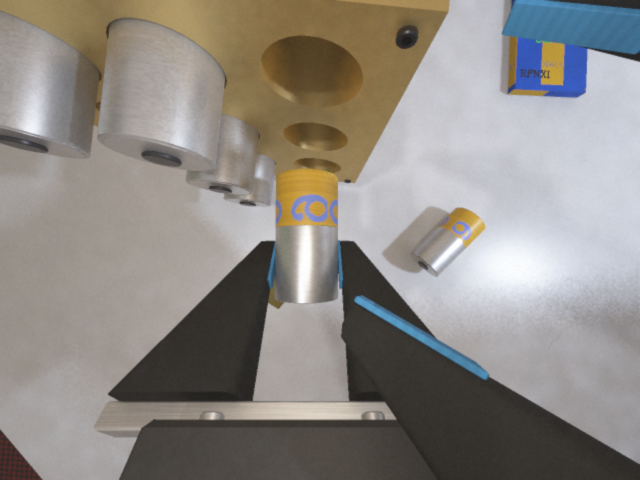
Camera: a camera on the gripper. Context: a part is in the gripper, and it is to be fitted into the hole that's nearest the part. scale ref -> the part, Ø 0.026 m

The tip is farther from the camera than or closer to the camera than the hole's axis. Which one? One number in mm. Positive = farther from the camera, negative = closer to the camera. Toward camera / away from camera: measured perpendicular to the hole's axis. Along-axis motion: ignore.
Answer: 1.4

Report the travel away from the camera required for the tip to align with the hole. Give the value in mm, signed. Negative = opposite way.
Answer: -1.4

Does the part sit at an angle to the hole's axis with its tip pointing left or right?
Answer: left

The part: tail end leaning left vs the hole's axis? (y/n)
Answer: no

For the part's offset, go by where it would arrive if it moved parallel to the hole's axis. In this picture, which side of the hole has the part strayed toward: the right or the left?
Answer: It has strayed toward the left.

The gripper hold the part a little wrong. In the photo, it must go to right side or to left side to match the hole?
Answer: Right side

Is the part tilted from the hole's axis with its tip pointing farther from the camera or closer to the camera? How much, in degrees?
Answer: 3.1° farther
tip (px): x=307, y=178
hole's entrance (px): x=315, y=138
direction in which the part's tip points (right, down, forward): [0.00, -1.00, 0.06]

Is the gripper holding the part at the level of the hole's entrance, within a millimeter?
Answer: no
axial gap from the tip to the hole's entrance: 16.8 mm
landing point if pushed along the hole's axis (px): x=311, y=139
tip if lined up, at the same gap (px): x=311, y=178
